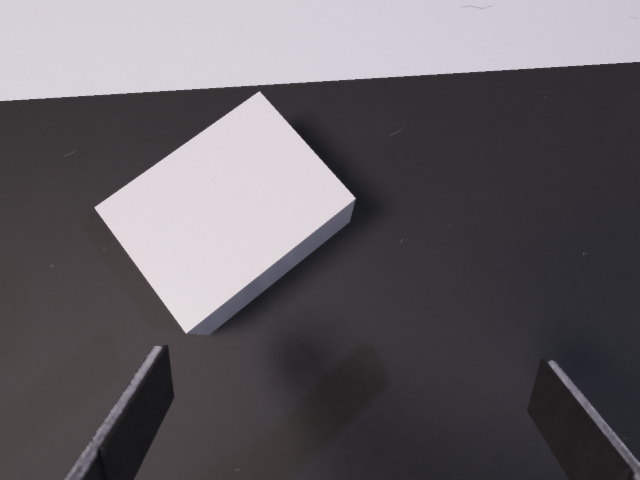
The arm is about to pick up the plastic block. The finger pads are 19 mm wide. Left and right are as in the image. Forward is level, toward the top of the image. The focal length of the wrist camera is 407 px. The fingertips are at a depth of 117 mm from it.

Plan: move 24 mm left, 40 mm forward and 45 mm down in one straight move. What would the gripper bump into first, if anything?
The plastic block

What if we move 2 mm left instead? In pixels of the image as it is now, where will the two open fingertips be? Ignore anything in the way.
(164, 371) and (525, 385)

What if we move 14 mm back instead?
(167, 422) and (539, 437)

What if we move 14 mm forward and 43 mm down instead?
(212, 326) and (473, 336)

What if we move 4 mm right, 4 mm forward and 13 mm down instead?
(199, 355) and (523, 367)

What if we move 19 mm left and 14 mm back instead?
(98, 422) and (470, 436)
